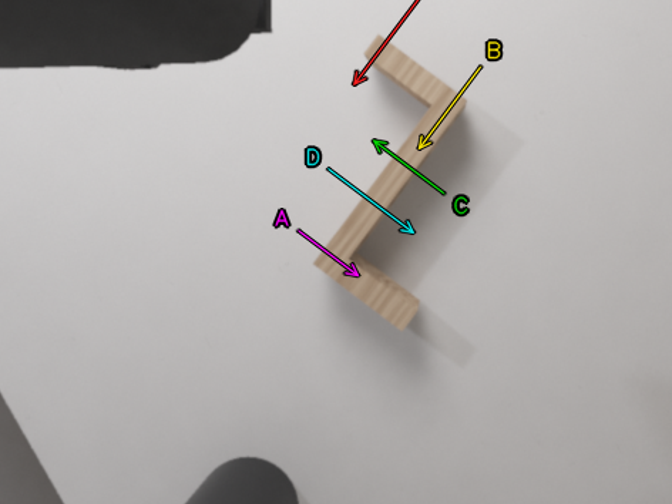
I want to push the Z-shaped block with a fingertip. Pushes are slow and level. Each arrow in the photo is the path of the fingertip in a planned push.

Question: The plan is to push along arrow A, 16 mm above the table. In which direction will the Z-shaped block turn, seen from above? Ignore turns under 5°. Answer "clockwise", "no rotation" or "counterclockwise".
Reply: counterclockwise
